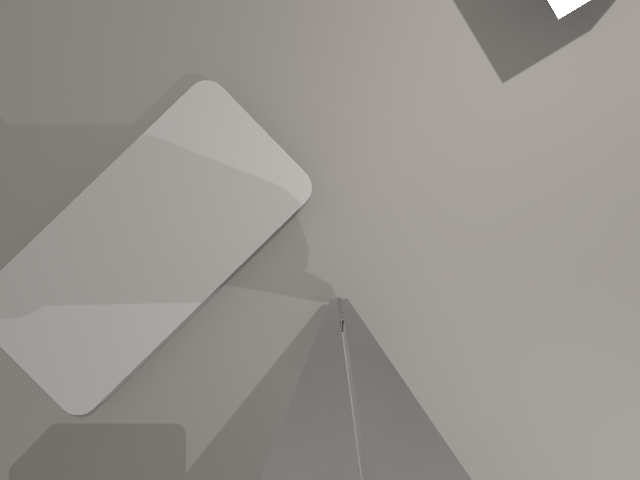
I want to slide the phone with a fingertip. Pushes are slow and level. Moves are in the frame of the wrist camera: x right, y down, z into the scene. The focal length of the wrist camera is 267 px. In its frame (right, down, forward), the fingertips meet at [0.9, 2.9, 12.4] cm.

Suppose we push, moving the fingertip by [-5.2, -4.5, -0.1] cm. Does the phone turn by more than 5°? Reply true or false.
true

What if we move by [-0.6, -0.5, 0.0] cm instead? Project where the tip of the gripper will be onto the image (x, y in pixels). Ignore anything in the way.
[325, 292]
